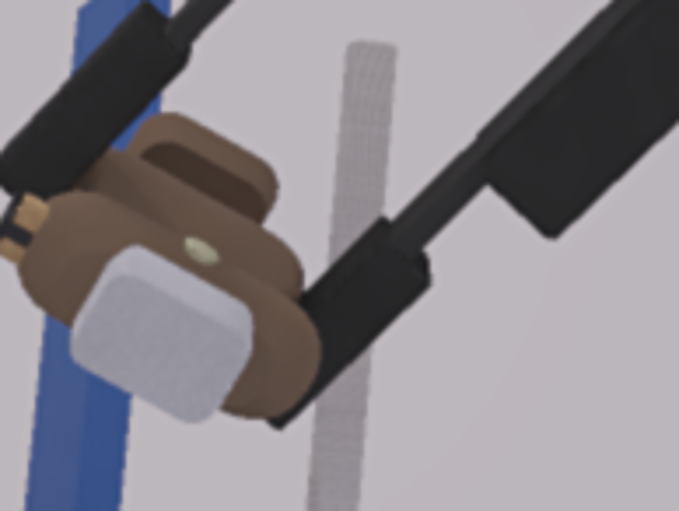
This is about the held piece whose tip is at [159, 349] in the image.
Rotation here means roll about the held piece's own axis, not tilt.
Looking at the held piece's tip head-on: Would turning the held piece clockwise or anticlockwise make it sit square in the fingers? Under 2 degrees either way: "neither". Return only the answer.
Clockwise
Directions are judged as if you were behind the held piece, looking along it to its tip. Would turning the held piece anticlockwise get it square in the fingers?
Yes
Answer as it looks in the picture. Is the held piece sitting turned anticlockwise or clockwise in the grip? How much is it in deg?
13 degrees anticlockwise
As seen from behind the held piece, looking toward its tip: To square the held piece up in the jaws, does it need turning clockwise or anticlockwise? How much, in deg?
13 degrees anticlockwise
